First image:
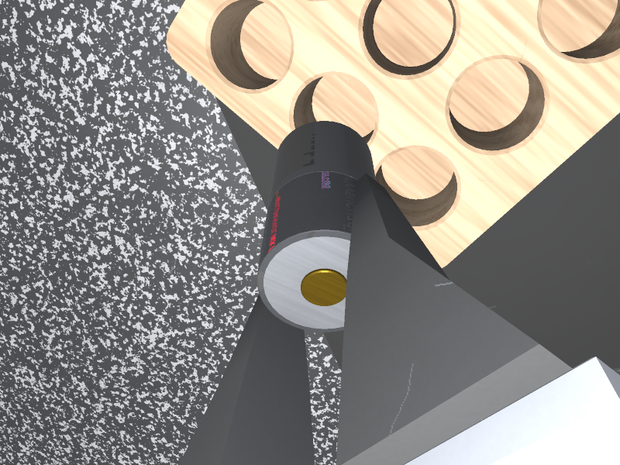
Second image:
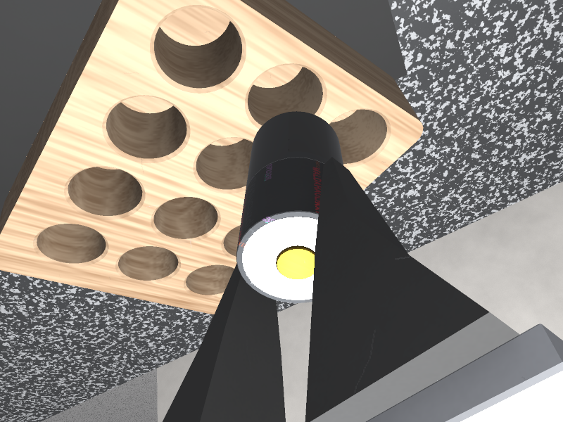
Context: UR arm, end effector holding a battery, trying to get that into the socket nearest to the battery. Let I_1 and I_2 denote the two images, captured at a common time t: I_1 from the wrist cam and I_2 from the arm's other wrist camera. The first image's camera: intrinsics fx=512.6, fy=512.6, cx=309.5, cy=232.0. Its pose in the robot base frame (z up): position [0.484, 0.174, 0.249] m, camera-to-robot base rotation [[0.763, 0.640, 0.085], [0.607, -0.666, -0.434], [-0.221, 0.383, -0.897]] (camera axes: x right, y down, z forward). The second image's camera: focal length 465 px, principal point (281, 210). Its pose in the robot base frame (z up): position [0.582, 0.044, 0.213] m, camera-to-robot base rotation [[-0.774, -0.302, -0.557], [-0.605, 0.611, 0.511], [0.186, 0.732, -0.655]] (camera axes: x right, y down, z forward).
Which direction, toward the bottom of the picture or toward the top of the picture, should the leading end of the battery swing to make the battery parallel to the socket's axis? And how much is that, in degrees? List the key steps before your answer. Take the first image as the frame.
Leading end at (323, 165)
50 mm back along its center line: (324, 257)
If it were straight, that would be at (284, 218)
The difference has a component of 38.8 px toward the bottom of the picture
At about 3.57 px/mm, that's 38.8 / 3.57 = 10.9 mm
Its back end leans asin(10.9 / 50) = 13° that way, so its leading end points toward the top of the picture
So: 13 degrees down
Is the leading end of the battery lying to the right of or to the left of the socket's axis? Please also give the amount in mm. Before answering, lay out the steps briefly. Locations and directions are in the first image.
Leading end at (323, 165), socket at (333, 119)
Gap along the axis ≈ 43.1 mm
Pushed straight in, it lands at (344, 138)
Its miss has a component of 11.4 px to the right
Scale that way ≈ 2.39 px/mm
Offset = 11.4 / 2.39 = 4.8 mm
So: 4.8 mm right
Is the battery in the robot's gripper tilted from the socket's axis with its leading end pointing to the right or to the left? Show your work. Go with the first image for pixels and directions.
Leading end at (323, 165)
50 mm back along its center line: (324, 257)
If it were straight, that would be at (284, 218)
The difference has a component of 37.8 px to the right
At about 3.82 px/mm, that's 37.8 / 3.82 = 9.9 mm
Its back end leans asin(9.9 / 50) = 11° that way, so its leading end points to the left
So: left
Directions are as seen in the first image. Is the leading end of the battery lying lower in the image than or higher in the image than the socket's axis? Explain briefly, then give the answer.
Leading end at (323, 165), socket at (333, 119)
Gap along the axis ≈ 43.1 mm
Pushed straight in, it lands at (344, 138)
Its miss has a component of 18.6 px toward the bottom of the picture
Scale that way ≈ 2.42 px/mm
Offset = 18.6 / 2.42 = 7.7 mm
So: lower
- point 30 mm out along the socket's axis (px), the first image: (318, 134)
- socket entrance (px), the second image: (286, 101)
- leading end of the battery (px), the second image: (295, 152)
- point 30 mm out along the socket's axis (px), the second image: (300, 144)
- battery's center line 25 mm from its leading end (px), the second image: (296, 188)
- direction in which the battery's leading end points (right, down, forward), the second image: [0.02, -0.58, 0.81]
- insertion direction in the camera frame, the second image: [-0.19, -0.73, 0.66]
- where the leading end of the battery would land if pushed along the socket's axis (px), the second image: (275, 87)
